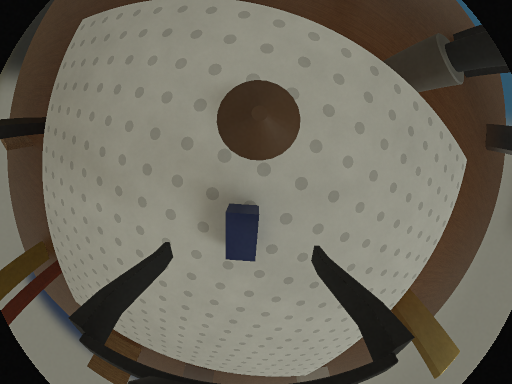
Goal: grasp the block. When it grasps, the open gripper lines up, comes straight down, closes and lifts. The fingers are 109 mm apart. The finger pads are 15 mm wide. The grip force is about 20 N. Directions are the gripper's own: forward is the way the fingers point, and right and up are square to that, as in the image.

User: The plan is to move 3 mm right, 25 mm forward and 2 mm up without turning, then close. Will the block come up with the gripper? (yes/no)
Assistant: yes

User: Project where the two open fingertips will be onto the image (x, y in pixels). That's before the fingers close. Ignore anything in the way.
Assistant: (185, 233) and (307, 235)

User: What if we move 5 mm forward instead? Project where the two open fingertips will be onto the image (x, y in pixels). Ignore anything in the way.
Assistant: (174, 246) and (310, 249)

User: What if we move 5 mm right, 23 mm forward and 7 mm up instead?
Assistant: (185, 229) and (311, 231)

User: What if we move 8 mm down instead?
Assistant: (173, 258) and (310, 262)

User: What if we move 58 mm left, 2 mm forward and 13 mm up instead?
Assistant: (116, 227) and (234, 238)
